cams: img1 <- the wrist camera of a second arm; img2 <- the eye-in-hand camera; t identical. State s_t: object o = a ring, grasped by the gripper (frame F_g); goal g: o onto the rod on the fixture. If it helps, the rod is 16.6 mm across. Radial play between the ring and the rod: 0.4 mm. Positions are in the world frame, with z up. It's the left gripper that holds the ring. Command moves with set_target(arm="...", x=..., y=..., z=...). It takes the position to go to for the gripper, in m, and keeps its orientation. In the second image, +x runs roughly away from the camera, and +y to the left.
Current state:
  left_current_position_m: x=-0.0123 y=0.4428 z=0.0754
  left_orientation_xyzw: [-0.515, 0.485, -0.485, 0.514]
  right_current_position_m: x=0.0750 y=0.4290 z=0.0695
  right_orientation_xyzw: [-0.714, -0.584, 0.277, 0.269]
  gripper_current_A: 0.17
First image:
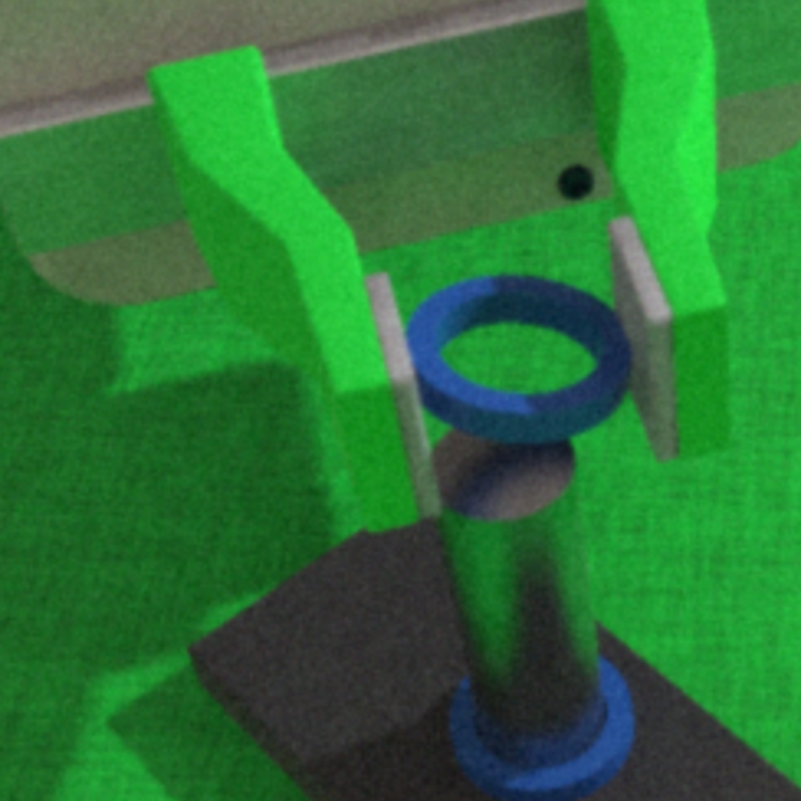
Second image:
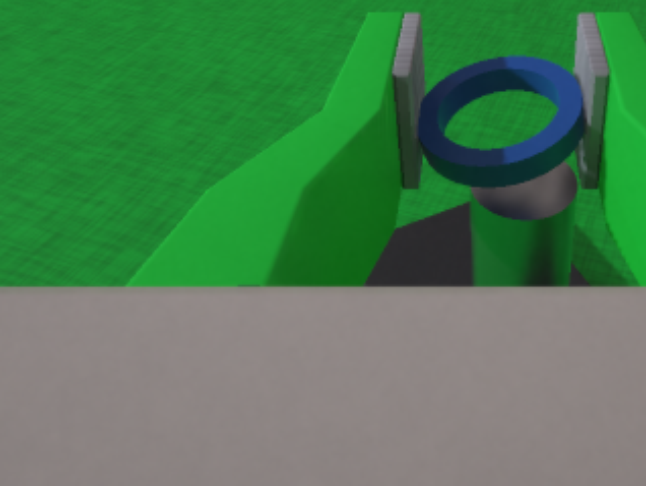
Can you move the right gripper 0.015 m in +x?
set_target(arm="right", x=0.0900, y=0.4290, z=0.0695)
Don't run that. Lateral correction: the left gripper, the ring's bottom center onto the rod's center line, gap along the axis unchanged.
set_target(arm="left", x=-0.0106, y=0.4396, z=0.0754)
